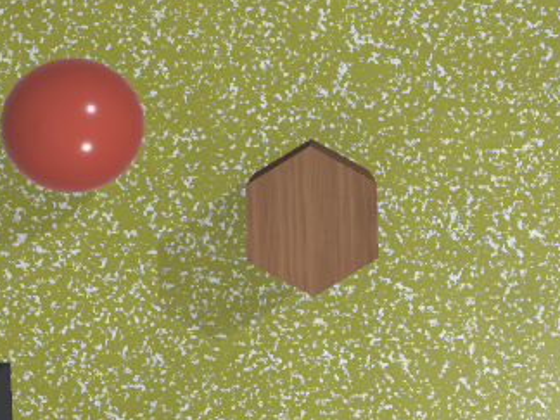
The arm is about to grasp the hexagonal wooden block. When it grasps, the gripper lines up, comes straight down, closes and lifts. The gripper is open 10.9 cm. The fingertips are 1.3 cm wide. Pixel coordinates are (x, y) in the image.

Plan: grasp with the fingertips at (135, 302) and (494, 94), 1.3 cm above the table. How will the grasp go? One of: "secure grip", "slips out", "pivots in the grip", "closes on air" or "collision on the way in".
secure grip
